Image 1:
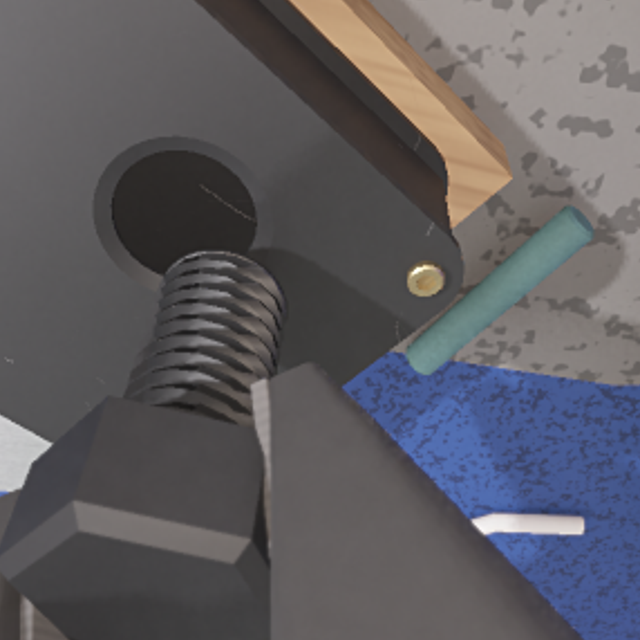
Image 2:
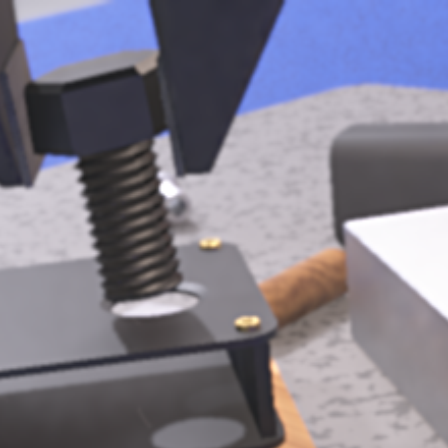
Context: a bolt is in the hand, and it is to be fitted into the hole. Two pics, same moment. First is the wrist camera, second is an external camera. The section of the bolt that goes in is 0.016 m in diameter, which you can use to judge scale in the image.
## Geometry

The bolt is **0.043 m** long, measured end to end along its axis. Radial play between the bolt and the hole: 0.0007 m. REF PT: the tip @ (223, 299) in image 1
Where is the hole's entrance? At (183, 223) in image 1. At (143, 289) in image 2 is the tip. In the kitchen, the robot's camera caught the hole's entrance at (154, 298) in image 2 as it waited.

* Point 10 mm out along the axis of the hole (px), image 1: (173, 274)
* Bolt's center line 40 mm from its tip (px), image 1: (153, 584)
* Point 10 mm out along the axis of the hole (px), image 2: (149, 248)
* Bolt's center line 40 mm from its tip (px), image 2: (98, 80)
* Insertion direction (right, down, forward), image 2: [0.14, 0.92, 0.38]
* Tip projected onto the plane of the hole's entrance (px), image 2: (146, 312)
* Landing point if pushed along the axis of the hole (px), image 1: (226, 277)
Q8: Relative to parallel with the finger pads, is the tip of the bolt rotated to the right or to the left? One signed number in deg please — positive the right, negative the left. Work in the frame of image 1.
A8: +5.9
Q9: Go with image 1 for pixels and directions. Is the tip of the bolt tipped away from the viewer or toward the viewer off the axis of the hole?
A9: Toward
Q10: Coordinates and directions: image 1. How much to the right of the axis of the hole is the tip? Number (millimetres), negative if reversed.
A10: +6.2
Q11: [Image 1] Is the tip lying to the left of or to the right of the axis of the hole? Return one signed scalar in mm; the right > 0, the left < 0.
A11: +6.2
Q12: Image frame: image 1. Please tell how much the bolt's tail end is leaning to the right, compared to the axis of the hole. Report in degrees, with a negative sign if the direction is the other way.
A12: -3.9
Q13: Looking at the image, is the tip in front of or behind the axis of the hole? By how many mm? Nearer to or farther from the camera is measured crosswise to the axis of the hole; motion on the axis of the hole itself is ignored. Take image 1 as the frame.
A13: Behind, 6.2 mm
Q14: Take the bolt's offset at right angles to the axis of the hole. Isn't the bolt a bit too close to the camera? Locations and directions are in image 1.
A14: No
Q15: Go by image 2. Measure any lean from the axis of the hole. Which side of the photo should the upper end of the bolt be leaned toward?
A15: The right.
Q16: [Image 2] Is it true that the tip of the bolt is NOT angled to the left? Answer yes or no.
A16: yes
